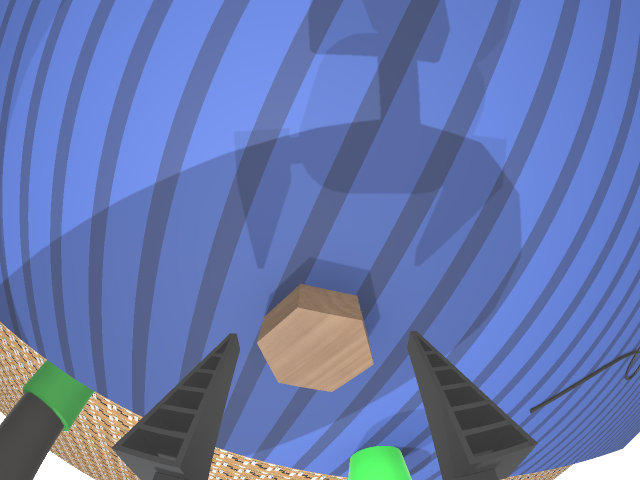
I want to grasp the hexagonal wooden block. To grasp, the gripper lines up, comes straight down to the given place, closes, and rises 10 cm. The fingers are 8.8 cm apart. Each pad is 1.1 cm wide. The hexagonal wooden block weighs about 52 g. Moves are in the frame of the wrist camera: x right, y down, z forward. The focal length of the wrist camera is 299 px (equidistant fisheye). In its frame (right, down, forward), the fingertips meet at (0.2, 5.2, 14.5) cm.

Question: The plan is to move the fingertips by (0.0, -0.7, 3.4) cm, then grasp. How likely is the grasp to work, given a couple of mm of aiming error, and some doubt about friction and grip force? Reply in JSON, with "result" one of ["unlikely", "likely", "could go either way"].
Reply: {"result": "could go either way"}
